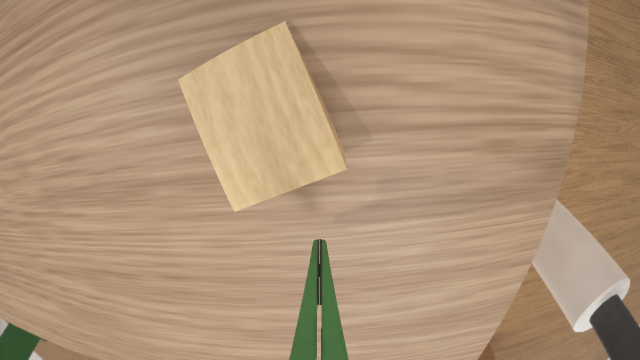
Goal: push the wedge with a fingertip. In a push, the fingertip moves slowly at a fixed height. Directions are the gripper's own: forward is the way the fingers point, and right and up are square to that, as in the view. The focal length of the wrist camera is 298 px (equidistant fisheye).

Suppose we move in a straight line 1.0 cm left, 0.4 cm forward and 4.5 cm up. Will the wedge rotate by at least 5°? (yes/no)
yes

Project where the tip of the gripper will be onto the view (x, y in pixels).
(297, 162)

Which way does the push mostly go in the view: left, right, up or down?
up

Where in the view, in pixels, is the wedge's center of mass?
(266, 132)

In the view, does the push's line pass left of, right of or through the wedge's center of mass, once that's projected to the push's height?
Right of it
